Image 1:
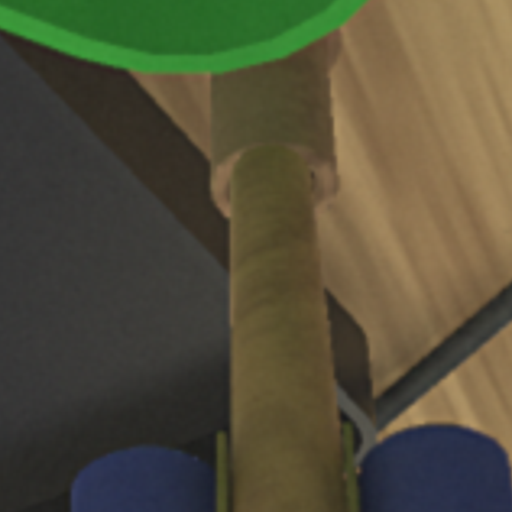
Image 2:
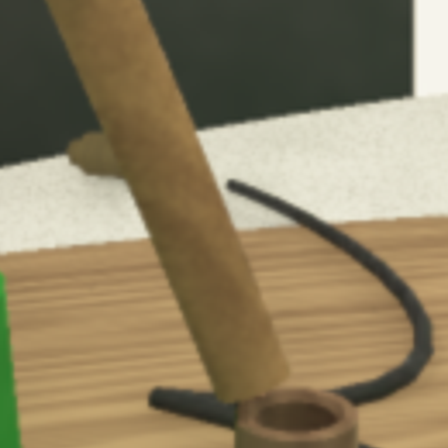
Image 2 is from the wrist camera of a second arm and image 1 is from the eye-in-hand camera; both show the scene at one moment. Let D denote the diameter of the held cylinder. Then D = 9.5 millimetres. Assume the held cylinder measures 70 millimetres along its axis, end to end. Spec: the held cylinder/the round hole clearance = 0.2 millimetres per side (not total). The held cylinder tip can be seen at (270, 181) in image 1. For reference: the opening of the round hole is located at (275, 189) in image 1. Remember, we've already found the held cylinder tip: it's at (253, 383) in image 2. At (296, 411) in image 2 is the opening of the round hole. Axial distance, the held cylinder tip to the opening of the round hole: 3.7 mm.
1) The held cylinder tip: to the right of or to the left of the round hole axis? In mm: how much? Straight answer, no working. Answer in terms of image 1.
Left, 0.5 mm
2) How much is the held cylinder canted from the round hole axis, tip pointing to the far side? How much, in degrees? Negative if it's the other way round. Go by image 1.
19.9
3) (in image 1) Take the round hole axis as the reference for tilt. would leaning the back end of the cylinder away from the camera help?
yes
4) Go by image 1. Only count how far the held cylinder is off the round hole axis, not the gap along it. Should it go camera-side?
No.
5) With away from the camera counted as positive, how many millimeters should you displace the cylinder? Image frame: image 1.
5.1 mm
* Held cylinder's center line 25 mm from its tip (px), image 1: (277, 285)
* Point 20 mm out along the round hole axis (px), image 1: (280, 318)
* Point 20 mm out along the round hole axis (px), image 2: (296, 251)
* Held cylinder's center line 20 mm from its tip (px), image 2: (191, 230)
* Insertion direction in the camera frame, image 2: [0.07, 0.88, 0.47]
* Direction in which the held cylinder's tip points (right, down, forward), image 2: [0.39, 0.84, 0.37]
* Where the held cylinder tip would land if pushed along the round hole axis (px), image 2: (253, 411)
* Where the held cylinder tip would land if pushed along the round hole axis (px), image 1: (269, 159)
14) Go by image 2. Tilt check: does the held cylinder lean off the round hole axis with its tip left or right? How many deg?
Right, 19.8°
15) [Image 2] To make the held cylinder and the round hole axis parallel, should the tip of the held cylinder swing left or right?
Left
